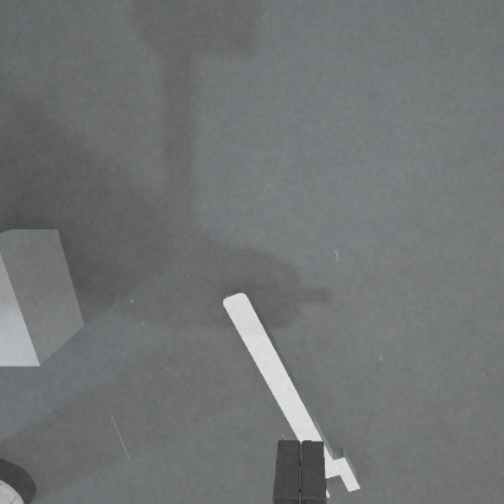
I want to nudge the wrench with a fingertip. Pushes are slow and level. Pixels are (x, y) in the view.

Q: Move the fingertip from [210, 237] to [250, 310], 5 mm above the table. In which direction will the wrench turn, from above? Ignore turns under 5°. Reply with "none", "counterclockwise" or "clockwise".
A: none
